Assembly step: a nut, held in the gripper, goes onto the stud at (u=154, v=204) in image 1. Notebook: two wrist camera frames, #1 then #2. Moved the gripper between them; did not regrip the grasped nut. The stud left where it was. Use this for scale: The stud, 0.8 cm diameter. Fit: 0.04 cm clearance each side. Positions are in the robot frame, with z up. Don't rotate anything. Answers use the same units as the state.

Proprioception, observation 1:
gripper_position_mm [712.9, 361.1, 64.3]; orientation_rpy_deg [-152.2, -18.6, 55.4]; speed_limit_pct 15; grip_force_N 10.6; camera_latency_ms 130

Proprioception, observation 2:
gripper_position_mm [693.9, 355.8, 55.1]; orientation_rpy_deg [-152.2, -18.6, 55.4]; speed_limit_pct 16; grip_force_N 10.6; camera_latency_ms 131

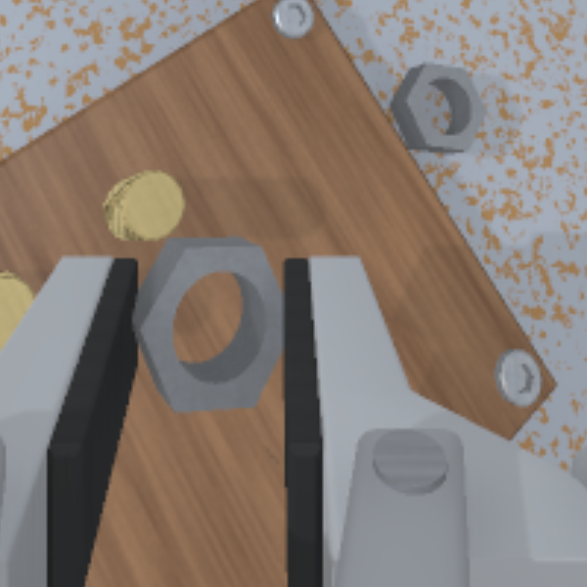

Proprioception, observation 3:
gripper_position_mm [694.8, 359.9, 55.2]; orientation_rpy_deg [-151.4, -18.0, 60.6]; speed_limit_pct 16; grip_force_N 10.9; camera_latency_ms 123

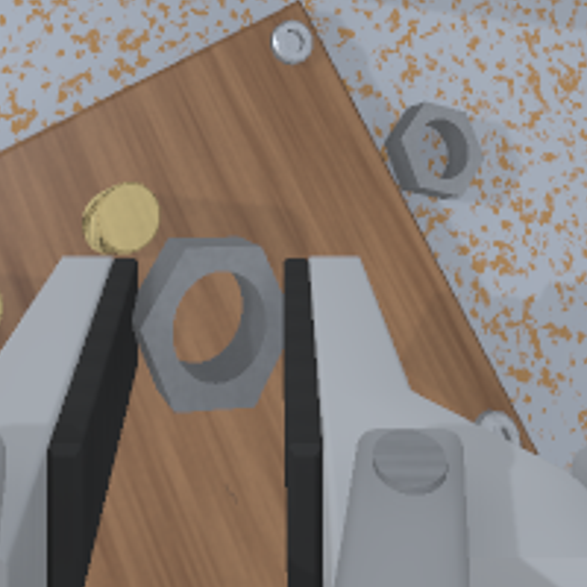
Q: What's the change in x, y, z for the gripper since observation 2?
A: [0.9, 4.1, 0.1]
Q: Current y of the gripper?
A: 359.9
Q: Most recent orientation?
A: [-151.4, -18.0, 60.6]
